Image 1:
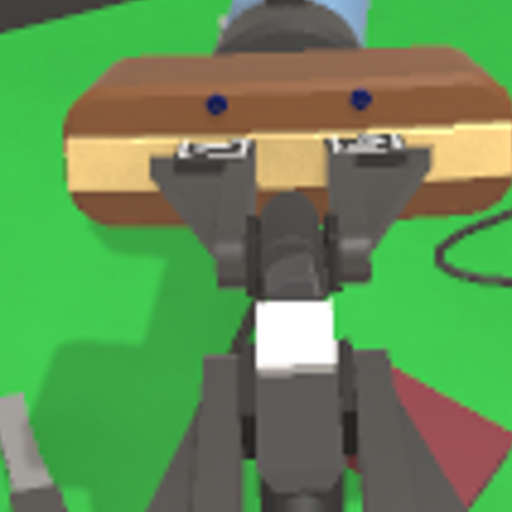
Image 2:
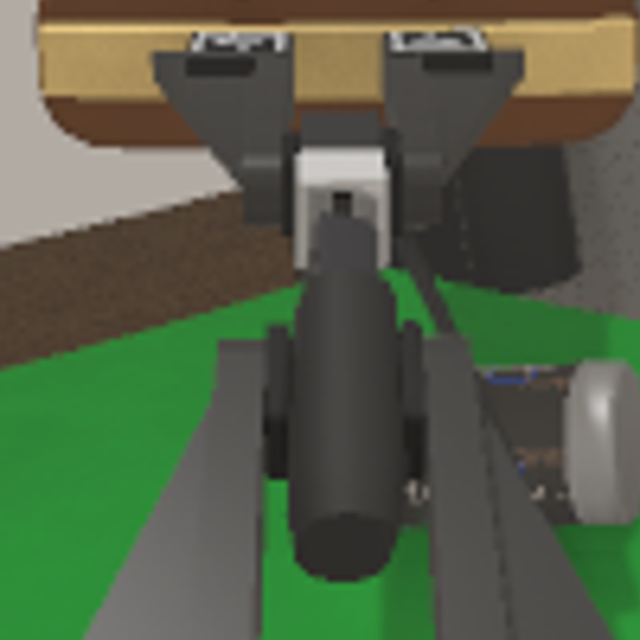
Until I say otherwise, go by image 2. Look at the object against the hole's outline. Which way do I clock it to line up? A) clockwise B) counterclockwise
B

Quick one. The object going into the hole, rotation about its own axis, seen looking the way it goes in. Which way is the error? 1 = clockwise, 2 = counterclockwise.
1

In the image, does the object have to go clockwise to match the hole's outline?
No.

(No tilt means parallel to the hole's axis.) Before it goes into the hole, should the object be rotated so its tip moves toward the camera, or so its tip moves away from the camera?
It should be rotated so its tip moves away from the camera.

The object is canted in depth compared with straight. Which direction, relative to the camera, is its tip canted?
Toward the camera

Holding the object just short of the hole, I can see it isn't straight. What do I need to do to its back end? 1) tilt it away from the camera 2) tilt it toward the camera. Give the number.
2
